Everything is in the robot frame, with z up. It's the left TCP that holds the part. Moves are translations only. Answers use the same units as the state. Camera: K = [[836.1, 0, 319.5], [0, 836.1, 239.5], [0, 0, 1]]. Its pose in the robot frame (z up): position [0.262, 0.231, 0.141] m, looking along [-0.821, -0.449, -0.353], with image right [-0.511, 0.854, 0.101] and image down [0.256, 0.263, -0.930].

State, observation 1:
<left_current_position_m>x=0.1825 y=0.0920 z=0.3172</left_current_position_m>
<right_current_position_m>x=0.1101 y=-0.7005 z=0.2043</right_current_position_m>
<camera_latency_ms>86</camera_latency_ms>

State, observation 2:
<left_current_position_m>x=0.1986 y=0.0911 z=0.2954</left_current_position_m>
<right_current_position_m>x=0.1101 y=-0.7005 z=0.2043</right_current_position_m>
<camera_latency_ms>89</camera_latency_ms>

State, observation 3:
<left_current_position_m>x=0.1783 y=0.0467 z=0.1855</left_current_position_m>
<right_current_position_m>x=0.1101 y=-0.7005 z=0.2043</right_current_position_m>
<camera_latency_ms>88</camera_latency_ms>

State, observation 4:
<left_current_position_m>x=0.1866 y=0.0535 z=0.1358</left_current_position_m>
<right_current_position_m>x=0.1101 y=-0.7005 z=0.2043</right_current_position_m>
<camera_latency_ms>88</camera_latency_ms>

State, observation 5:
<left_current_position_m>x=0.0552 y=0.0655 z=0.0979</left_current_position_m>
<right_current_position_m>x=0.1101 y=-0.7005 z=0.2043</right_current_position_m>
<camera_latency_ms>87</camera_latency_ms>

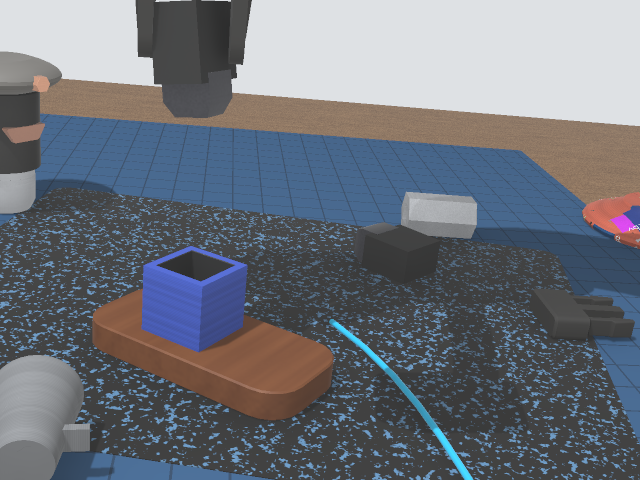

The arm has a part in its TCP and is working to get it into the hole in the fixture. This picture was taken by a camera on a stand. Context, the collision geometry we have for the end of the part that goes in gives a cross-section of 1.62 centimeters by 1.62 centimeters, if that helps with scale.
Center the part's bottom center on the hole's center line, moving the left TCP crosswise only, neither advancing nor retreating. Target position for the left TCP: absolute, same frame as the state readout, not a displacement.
x=0.0562 y=0.0681 z=0.0979

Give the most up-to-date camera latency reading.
87 ms

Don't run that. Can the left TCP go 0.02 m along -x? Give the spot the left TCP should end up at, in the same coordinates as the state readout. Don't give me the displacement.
x=0.0352 y=0.0655 z=0.0979
